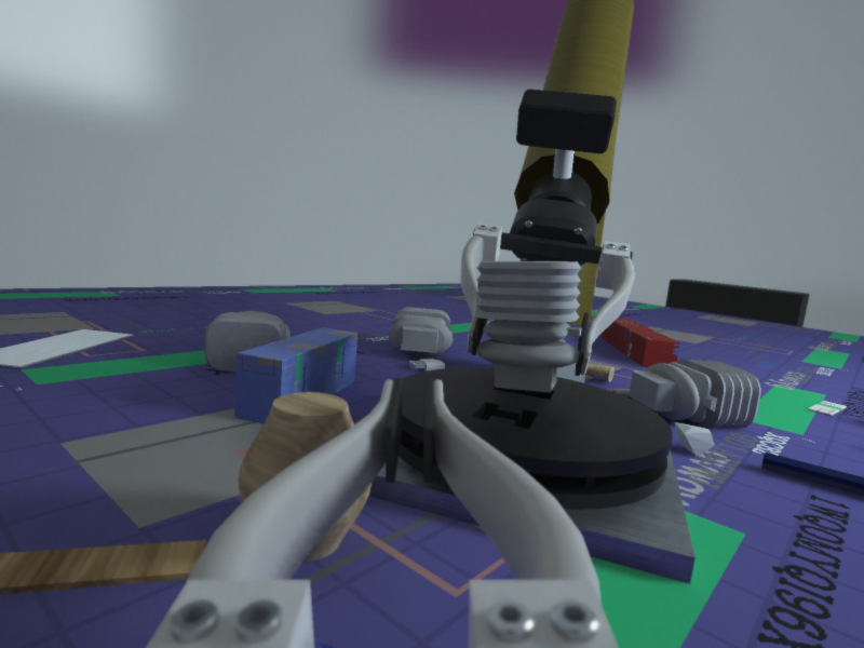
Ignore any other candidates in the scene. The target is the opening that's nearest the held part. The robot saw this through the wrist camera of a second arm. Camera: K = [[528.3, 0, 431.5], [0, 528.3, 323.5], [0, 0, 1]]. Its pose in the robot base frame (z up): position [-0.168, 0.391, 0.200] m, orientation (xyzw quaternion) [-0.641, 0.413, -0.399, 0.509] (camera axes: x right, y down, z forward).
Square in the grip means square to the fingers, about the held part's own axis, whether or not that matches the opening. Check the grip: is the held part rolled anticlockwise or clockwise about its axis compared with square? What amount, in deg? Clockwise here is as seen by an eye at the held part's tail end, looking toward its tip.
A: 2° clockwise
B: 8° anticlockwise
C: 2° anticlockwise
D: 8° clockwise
D

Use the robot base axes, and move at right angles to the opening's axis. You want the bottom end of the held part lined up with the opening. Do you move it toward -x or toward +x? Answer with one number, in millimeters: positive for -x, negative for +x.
+3

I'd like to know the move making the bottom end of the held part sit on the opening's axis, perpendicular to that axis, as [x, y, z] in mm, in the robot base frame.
[-3.1, 0.2, 0.0]

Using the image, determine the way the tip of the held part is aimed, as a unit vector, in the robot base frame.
[0.00, -0.09, -1.00]

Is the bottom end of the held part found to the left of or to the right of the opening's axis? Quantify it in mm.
1 mm right

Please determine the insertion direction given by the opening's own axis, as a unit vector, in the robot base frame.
[0.00, 0.00, -1.00]

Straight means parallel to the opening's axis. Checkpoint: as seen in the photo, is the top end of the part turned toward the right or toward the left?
left

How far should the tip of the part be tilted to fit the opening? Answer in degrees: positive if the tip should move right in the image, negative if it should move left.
-5°

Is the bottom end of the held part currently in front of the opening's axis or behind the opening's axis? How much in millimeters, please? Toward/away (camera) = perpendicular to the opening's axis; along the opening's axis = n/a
Can't tell exactly from this view: probably between 2 mm in front and 8 mm behind. I'd look again from closer, or from another side.

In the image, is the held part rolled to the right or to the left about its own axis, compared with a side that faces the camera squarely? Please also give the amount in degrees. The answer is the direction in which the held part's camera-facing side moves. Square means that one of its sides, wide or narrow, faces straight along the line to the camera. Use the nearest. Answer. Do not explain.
11° left

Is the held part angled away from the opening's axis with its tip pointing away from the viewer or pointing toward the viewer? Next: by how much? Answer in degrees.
1° toward

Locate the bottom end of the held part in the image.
(525, 386)

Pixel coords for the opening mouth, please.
(524, 390)

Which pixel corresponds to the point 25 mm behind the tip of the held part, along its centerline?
(526, 341)

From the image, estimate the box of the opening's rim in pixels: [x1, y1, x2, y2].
[492, 381, 554, 399]

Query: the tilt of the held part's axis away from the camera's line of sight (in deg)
76

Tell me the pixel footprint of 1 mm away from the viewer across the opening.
0.5

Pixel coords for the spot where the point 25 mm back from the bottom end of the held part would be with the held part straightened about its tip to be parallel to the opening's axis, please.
(531, 342)

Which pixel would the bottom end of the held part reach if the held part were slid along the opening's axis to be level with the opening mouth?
(525, 388)
